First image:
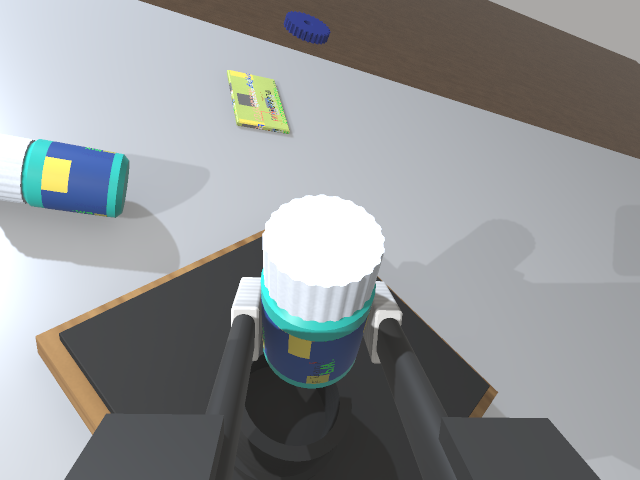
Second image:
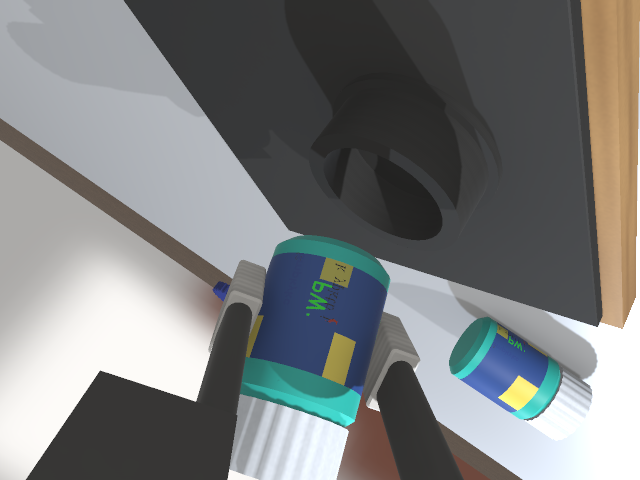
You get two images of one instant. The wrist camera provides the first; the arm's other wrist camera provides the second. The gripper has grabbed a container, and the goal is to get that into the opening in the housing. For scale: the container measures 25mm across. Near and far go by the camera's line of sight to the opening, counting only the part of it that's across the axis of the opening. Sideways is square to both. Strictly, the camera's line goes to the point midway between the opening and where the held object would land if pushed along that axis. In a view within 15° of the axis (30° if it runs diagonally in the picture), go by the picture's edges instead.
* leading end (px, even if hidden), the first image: [310, 346]
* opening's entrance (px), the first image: [292, 393]
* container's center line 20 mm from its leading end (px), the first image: [315, 305]
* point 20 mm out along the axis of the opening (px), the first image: [317, 359]
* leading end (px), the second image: [334, 258]
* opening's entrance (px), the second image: [380, 197]
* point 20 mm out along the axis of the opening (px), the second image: [329, 272]
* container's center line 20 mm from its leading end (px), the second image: [307, 349]
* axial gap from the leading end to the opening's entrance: 15 mm
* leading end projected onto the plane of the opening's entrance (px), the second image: [369, 206]
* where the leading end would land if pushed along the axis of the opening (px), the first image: [293, 371]
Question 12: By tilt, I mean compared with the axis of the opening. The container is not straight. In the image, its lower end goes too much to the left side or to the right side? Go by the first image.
right
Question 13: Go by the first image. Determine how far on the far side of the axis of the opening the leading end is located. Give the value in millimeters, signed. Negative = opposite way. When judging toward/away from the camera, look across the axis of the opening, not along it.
6
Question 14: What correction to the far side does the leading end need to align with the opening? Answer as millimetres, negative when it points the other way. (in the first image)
-6
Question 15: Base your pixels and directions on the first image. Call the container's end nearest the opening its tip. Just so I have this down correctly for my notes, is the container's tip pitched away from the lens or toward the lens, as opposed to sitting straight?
Away
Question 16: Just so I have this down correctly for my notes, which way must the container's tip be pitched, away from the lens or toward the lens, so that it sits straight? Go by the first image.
Toward
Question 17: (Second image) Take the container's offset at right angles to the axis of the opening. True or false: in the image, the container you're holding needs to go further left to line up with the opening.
False
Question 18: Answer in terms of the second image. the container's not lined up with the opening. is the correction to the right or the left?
to the right
